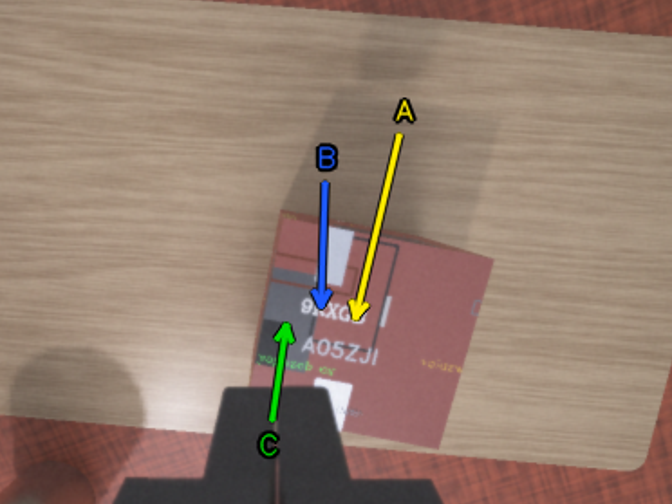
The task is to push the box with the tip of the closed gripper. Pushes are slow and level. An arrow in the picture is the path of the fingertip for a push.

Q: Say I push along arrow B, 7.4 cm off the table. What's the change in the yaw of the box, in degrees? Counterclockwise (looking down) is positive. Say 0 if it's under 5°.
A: 21
